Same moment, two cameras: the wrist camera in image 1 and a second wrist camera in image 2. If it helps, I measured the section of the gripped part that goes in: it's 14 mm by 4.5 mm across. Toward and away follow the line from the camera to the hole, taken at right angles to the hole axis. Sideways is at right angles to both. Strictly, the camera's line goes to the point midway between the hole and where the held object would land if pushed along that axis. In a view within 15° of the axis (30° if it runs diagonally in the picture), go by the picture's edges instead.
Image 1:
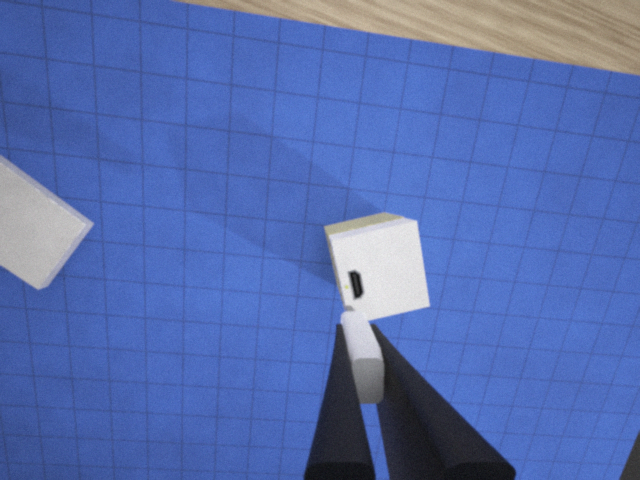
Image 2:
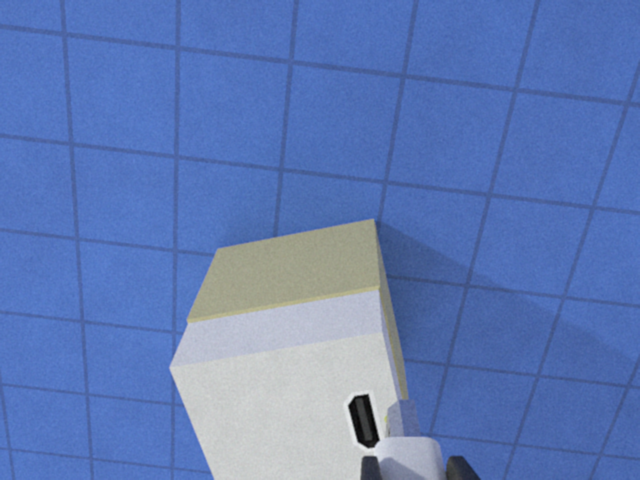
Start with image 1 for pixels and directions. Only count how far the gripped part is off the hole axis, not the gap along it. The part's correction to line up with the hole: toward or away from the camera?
Toward
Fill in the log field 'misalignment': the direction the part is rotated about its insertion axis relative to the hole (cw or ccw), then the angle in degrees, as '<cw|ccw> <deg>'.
cw 13.0
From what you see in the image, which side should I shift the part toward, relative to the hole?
The right
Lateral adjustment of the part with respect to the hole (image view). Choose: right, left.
Right
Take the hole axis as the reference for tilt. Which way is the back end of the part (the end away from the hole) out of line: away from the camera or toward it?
Toward it
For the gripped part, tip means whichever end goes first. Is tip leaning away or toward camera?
away
